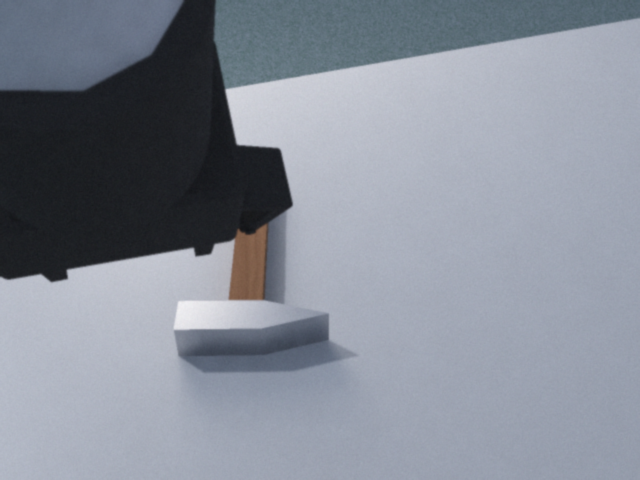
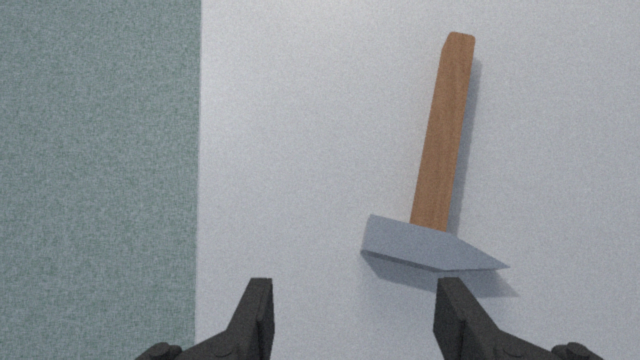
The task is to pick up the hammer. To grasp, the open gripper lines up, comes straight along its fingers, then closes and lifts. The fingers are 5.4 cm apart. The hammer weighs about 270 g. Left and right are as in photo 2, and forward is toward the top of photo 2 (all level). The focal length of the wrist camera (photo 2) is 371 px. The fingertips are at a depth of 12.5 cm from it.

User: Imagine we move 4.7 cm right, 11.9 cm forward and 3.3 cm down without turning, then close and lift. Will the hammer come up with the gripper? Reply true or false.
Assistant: false

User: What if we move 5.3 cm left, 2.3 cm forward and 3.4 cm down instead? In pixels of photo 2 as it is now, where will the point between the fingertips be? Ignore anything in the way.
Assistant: [227, 248]

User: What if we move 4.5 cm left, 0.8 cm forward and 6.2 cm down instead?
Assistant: [254, 286]

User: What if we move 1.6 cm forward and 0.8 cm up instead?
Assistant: [354, 253]

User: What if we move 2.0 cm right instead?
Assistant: [414, 304]

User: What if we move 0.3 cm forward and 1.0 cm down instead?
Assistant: [351, 297]

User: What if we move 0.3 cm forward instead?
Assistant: [353, 296]

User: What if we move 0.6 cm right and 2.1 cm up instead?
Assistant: [382, 306]

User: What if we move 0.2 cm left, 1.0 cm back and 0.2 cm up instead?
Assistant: [348, 337]
